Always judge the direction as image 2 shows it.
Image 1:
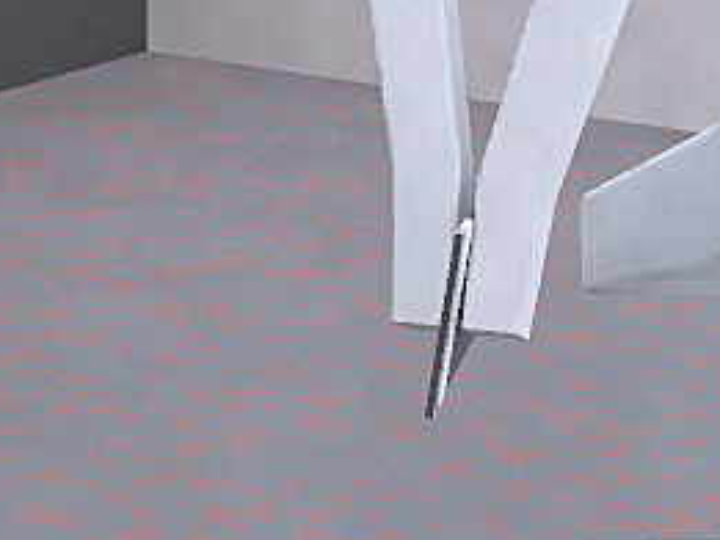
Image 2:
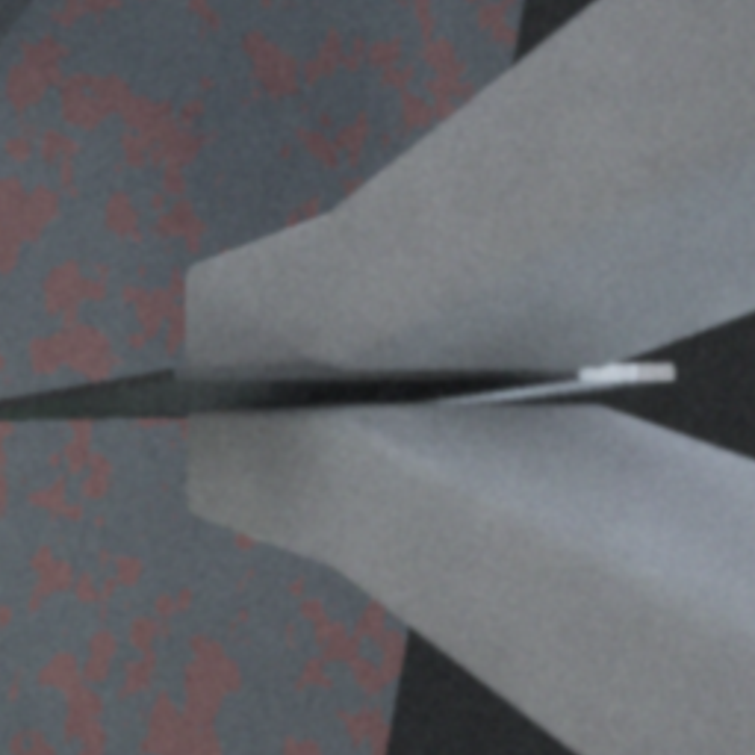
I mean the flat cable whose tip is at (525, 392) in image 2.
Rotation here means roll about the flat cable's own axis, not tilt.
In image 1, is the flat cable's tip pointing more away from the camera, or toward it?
Toward
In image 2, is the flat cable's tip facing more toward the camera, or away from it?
Away
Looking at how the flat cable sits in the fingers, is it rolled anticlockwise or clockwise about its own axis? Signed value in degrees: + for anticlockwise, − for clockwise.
6
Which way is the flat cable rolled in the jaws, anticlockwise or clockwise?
Anticlockwise
